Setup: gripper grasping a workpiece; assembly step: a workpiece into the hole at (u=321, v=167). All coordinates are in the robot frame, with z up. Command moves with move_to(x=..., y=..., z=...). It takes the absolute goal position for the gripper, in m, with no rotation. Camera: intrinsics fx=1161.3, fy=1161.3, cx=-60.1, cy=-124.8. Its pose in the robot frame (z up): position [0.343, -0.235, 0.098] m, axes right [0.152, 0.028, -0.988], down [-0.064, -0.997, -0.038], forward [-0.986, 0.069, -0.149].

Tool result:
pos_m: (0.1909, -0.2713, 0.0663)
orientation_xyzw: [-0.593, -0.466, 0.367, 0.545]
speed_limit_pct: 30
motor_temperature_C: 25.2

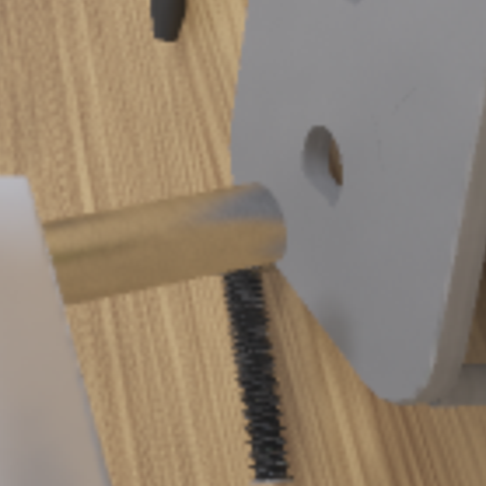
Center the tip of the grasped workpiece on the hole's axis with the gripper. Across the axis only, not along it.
move_to(x=0.1791, y=-0.2660, z=0.0663)
